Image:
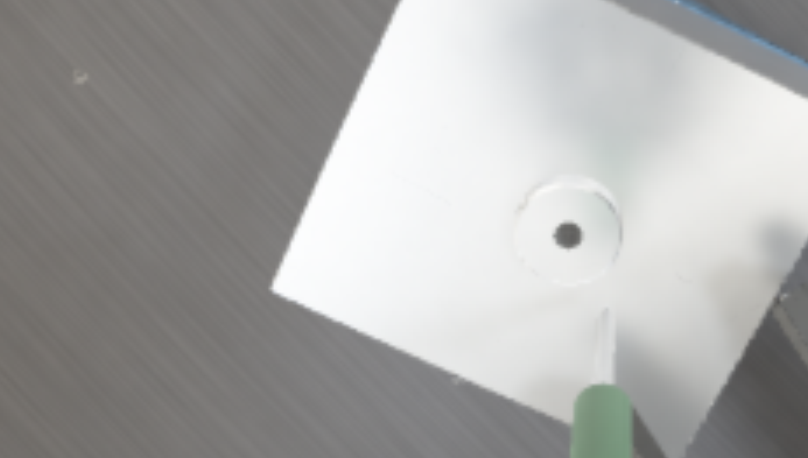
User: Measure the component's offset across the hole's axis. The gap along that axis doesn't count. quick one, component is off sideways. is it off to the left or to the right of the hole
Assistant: to the right
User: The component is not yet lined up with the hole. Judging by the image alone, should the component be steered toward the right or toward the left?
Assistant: Toward the left
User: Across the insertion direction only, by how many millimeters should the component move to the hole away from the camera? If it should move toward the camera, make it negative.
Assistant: -8.4 mm
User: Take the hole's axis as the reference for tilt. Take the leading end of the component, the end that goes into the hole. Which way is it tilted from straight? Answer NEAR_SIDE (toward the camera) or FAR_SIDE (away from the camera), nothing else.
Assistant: NEAR_SIDE
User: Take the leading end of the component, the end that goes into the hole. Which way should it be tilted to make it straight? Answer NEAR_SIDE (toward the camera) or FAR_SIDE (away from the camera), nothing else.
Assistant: FAR_SIDE
